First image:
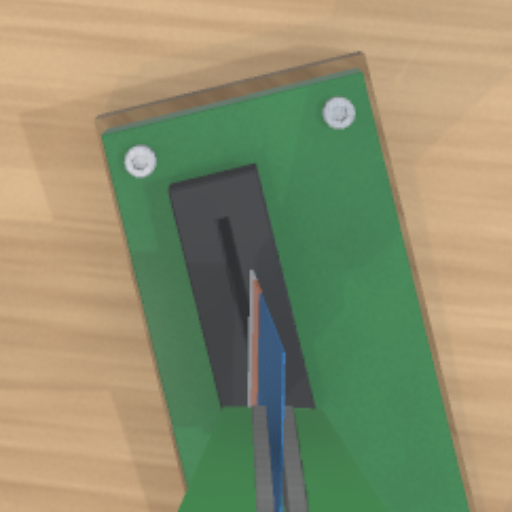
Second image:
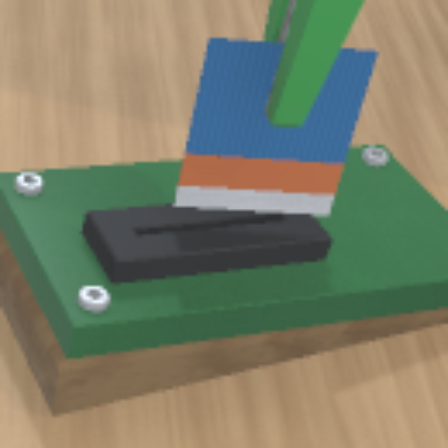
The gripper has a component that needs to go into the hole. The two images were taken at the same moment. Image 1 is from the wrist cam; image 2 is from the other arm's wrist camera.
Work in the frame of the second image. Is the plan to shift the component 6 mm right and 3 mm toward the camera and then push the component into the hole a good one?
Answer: Not yet. That move goes the wrong way. Swing the component's back end 3° right and 5° toward the camera, pivoting on its leading end. Turn it 15° counterclockwise, as seen from its back end. Shift the component 6 mm left and 3 mm toward the camera. Then slide it straight in.

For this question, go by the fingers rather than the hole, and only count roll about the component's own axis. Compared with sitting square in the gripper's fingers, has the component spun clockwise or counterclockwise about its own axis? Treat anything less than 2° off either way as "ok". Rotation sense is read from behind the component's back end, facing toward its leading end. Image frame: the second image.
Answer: ok
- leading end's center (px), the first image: (249, 361)
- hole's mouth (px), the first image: (243, 310)
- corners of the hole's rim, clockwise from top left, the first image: (216, 220), (227, 218), (271, 399), (260, 402)
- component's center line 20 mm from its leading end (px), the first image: (269, 428)
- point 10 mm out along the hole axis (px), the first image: (244, 336)
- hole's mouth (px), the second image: (211, 224)
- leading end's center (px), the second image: (251, 210)
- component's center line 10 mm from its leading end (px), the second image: (265, 158)
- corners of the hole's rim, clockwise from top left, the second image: (133, 228), (281, 214), (286, 219), (137, 234)
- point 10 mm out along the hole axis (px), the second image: (225, 176)
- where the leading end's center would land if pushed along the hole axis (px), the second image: (247, 223)
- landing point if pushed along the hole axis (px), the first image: (249, 353)
